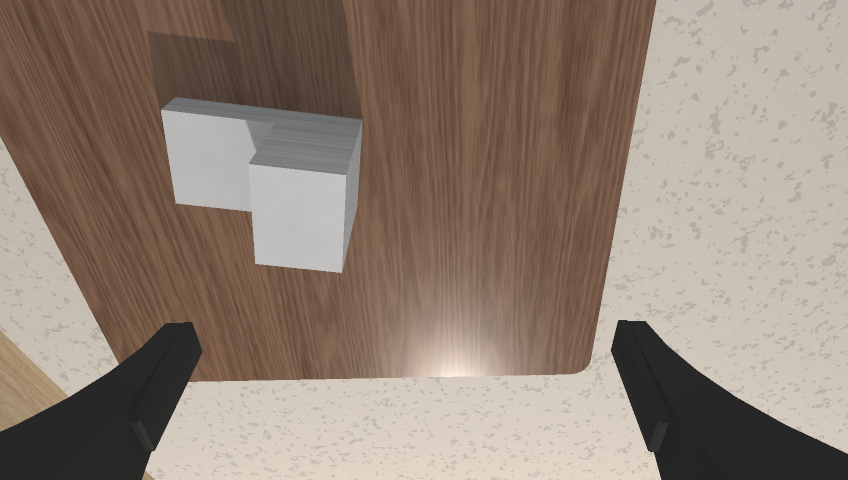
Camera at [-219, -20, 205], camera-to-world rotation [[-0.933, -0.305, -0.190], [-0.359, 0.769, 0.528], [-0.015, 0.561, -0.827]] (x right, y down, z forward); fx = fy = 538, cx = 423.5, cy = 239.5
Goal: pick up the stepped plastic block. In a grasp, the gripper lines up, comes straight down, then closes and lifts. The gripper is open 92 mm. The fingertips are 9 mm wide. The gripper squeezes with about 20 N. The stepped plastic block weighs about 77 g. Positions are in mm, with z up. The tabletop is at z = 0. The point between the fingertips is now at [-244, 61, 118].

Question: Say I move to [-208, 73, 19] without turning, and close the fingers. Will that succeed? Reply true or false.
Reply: true

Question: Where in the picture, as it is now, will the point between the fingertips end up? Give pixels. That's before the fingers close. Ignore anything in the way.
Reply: [315, 144]

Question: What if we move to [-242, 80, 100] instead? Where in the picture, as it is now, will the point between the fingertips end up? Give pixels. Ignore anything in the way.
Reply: [376, 335]
